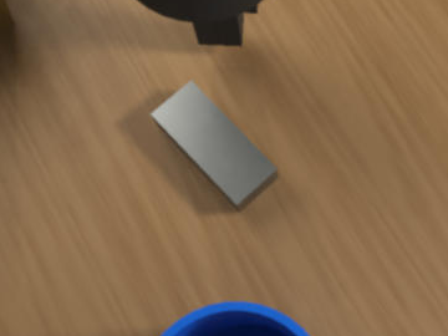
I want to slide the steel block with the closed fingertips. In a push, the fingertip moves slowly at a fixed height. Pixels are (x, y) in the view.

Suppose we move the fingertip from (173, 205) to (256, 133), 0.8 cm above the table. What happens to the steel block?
It slides, and turns counterclockwise by about 45° (seen from above).
